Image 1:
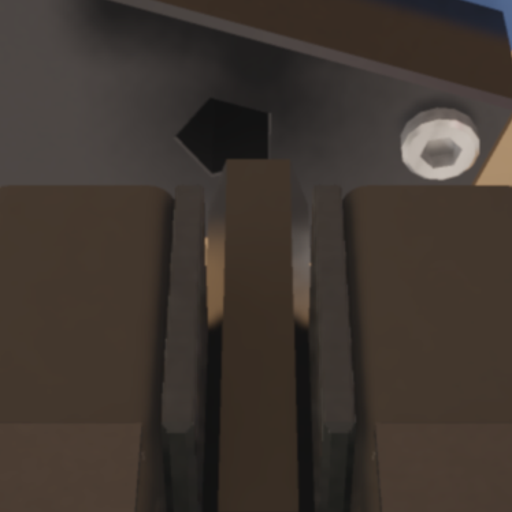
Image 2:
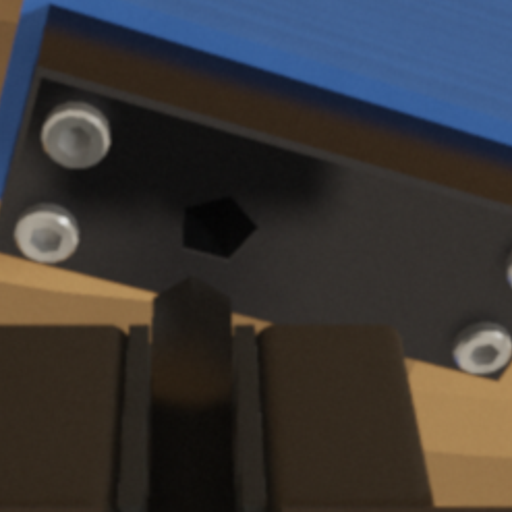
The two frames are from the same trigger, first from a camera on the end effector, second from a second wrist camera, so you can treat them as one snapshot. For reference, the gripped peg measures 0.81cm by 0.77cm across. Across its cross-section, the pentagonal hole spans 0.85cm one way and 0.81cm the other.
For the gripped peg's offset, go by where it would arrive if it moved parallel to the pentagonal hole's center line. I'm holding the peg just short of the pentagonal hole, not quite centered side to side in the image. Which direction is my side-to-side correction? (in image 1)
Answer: Leftward.
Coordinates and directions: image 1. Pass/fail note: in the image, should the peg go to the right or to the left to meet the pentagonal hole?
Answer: To the left
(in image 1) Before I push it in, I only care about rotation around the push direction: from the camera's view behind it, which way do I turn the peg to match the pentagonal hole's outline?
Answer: Clockwise
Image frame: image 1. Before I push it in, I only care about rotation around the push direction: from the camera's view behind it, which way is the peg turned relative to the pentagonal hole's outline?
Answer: Counterclockwise
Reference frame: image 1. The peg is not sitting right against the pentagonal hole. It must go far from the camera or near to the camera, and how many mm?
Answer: Far from the camera, by 2.6 mm.
